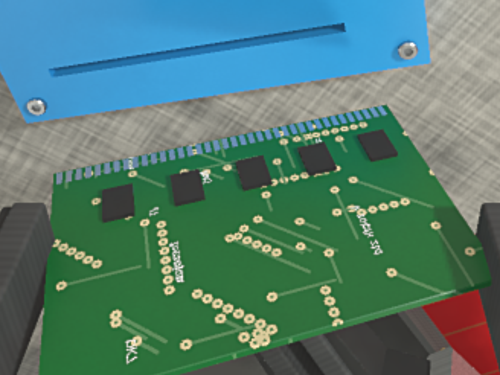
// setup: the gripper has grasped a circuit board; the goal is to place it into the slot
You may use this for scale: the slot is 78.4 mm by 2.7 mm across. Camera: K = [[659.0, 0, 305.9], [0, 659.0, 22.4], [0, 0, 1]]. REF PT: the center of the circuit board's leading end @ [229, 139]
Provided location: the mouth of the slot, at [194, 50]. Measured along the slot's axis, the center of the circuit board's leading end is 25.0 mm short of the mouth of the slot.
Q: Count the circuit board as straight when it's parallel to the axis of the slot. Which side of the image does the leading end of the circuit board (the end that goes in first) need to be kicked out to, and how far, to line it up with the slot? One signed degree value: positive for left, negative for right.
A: -15°
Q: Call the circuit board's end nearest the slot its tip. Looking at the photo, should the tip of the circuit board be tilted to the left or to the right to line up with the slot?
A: To the right.
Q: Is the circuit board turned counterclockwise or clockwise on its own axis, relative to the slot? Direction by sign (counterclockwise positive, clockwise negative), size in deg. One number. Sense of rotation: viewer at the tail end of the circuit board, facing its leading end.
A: -8
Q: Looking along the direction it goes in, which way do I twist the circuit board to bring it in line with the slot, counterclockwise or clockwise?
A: Twist it 8° counterclockwise.
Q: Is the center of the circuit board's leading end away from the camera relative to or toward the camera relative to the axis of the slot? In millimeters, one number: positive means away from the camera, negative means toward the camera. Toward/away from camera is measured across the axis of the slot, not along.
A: 5.2
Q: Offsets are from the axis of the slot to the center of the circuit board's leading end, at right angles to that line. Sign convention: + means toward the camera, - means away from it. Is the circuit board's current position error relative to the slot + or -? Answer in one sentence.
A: The error is -.
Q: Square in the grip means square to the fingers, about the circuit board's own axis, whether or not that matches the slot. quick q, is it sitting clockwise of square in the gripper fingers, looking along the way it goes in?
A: no
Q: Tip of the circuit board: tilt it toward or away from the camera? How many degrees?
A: Toward, 6°
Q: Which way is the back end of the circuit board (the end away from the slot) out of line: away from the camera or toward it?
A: Toward it
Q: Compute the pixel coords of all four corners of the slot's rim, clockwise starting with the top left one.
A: [50, 68], [341, 23], [343, 32], [53, 77]
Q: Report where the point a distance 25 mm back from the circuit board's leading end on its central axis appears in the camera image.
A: [252, 215]
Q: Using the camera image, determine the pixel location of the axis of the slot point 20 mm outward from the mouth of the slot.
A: [181, 98]
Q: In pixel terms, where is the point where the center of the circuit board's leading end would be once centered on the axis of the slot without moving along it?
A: [177, 111]
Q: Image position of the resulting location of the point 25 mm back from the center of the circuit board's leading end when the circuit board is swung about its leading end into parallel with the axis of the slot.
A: [217, 222]
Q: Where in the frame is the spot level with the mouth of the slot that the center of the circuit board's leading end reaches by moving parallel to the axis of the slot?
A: [239, 76]
